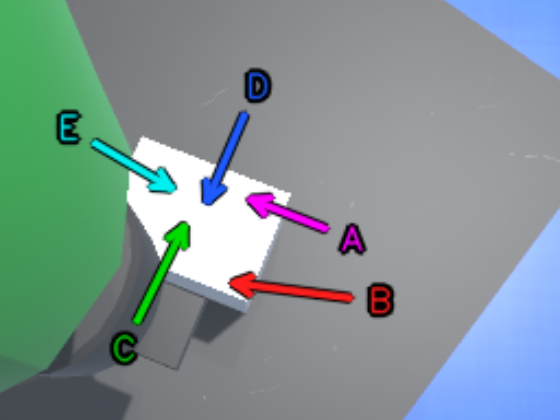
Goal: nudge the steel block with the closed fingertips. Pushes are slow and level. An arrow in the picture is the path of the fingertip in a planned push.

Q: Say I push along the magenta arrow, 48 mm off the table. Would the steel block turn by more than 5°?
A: Yes.

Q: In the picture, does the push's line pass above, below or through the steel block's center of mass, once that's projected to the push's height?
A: Above it

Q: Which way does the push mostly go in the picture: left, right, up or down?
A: left

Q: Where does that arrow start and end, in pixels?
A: From (325, 228) to (251, 199)
